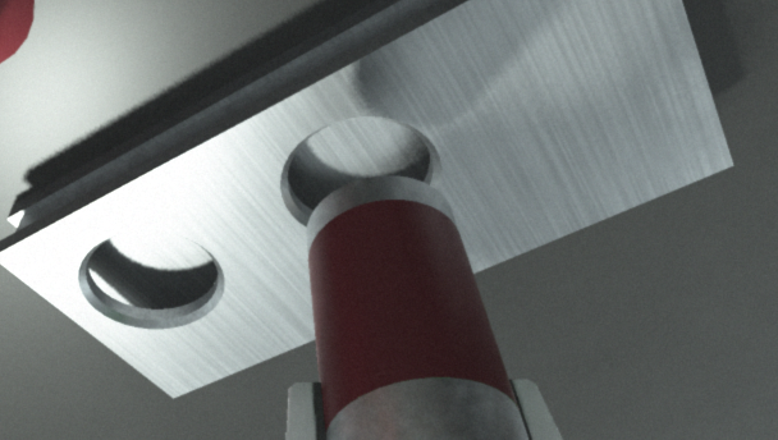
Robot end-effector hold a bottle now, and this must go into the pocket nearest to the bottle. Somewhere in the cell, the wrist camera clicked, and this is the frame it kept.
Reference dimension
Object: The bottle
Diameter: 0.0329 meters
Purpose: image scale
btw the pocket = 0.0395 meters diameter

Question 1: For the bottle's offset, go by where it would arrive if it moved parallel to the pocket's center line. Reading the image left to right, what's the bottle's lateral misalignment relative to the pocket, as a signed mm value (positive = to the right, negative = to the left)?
+2 mm
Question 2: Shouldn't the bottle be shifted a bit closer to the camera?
No
